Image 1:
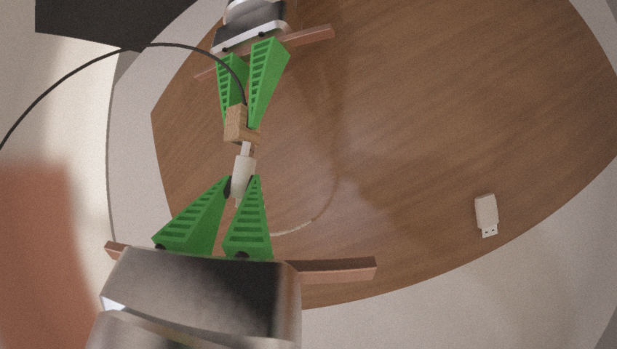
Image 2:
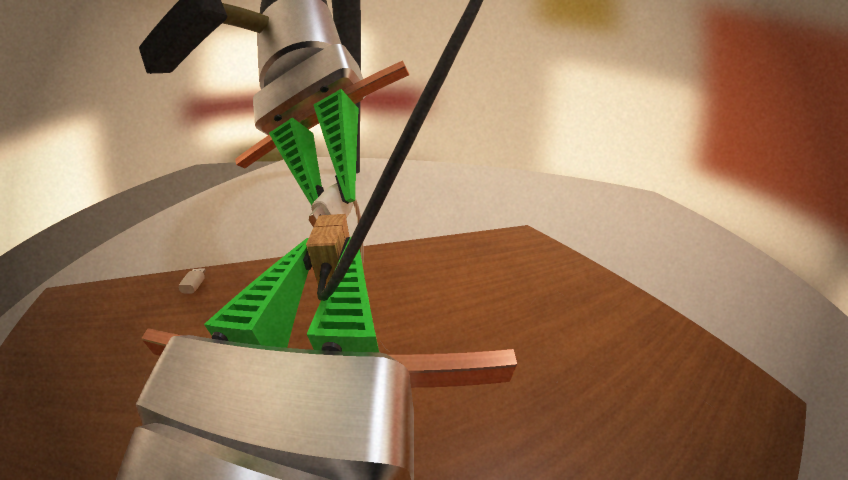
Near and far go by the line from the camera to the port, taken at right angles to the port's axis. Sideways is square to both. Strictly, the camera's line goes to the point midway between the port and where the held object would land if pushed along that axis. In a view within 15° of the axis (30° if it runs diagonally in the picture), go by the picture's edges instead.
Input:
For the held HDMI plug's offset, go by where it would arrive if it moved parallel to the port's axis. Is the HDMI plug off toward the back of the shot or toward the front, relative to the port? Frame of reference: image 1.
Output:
Toward the front

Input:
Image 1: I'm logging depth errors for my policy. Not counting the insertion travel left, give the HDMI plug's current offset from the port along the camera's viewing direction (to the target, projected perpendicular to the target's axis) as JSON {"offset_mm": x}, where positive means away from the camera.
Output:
{"offset_mm": -8.5}

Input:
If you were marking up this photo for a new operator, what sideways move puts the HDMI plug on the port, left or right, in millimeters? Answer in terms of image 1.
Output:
Left, 5.0 mm

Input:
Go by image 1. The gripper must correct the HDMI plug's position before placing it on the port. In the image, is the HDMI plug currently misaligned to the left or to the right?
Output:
To the right

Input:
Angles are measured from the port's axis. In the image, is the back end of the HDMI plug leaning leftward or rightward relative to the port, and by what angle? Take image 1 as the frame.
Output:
Leftward, 9°

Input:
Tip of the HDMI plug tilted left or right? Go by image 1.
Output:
Right

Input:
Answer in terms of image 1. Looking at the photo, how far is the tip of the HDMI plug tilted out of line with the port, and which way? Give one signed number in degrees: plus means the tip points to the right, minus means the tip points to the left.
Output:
9°

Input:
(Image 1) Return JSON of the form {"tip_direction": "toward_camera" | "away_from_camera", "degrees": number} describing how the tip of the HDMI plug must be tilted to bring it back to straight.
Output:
{"tip_direction": "away_from_camera", "degrees": 7}

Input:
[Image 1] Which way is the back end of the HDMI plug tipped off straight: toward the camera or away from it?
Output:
The back end is tipped away from the camera.
